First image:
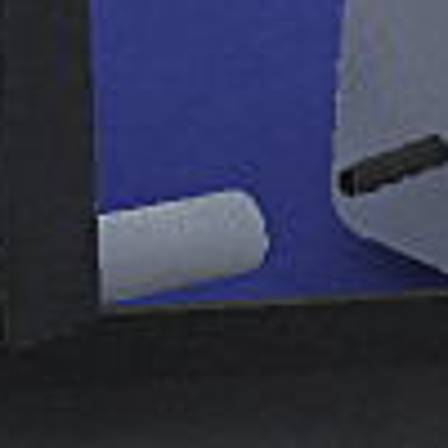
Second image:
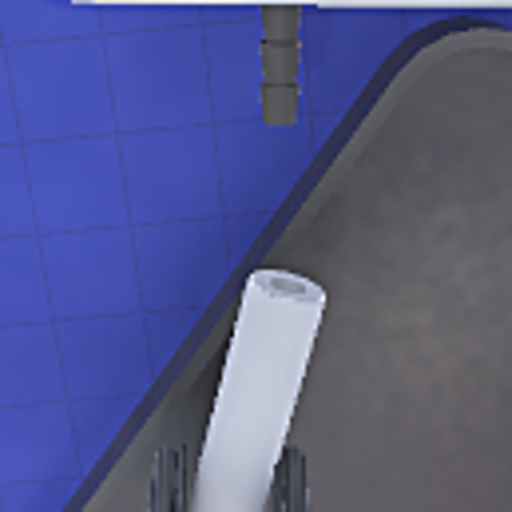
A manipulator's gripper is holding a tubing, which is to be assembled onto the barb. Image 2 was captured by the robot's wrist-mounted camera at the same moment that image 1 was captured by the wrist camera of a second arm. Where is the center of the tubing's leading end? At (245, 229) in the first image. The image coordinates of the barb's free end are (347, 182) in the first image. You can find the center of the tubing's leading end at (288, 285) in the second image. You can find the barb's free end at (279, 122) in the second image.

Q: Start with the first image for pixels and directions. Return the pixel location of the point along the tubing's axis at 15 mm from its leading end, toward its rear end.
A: (147, 250)
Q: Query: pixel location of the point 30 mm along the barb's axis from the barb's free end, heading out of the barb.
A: (200, 236)
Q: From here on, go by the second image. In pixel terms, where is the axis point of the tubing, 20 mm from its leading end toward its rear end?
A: (253, 408)
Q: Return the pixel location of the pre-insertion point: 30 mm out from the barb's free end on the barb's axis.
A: (275, 330)
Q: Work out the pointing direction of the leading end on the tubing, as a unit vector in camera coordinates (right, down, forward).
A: [0.24, -0.90, -0.37]
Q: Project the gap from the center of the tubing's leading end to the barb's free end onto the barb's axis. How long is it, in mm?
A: 23.2 mm
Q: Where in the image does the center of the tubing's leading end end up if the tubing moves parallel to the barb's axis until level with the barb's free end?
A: (291, 121)
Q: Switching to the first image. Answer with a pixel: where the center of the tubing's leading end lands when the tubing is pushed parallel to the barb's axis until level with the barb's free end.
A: (355, 188)
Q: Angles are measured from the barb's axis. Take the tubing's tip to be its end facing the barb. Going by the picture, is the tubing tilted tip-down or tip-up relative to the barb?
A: tip-down
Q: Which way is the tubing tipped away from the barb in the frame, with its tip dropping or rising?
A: dropping
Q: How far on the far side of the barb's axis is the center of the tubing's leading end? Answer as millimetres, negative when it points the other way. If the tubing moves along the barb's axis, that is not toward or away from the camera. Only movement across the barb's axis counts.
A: -1.2
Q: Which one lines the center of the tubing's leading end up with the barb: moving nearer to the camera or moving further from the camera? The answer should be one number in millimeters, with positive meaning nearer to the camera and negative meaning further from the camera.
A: -1.2
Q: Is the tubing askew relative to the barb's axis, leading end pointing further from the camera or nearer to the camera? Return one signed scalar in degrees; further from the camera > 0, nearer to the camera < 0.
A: -11
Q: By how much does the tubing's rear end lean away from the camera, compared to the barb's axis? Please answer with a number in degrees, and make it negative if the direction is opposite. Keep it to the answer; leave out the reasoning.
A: 11
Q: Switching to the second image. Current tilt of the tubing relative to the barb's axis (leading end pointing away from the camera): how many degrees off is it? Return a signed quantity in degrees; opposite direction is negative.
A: 1
